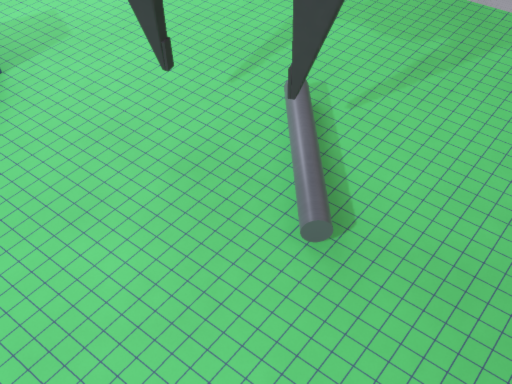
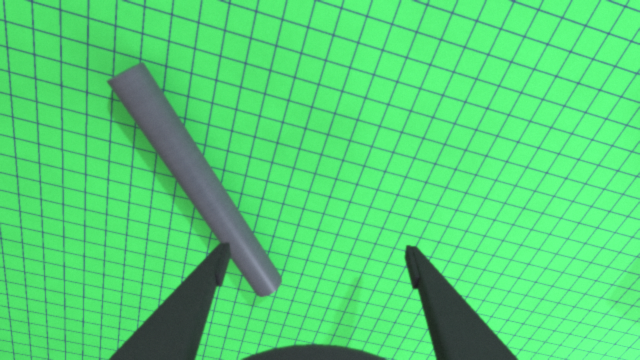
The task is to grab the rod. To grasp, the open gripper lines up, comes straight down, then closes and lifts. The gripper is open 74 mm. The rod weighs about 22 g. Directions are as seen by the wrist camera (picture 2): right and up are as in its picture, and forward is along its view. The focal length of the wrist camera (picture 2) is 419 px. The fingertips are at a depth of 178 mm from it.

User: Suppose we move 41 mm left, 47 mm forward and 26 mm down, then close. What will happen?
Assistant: It slips out as the fingers close.
